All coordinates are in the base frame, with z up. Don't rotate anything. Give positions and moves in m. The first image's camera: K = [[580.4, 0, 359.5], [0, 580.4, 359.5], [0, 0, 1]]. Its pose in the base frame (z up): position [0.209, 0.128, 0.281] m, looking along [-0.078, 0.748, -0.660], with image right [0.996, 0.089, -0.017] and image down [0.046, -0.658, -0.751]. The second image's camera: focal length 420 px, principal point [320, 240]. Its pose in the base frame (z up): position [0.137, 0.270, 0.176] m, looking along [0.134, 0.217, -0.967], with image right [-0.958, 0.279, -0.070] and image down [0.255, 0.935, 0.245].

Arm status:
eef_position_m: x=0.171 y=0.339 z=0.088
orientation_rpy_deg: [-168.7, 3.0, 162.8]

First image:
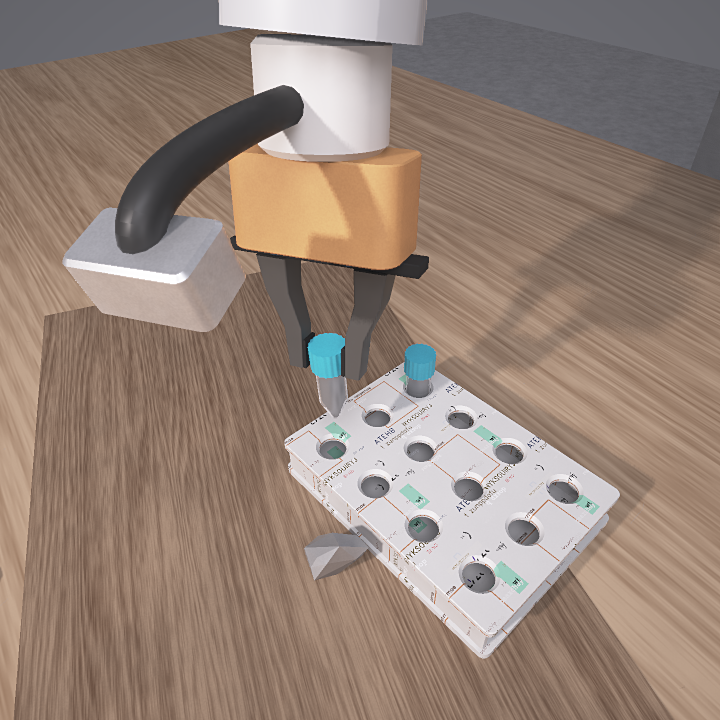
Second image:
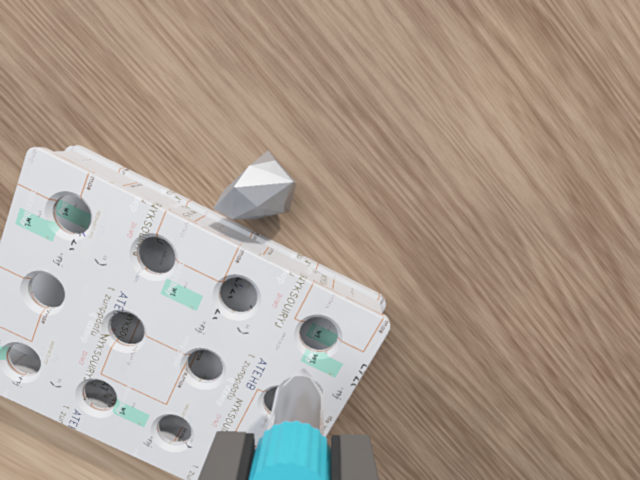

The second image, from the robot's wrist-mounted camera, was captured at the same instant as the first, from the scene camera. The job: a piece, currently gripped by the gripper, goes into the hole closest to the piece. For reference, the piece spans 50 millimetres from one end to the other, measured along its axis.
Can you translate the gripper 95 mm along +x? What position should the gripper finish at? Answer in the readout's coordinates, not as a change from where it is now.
x=0.266 y=0.339 z=0.088

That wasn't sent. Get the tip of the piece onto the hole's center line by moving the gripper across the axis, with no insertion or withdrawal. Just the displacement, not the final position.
x=-0.003 y=0.001 z=0.000

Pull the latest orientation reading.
[-168.7, 3.0, 162.8]
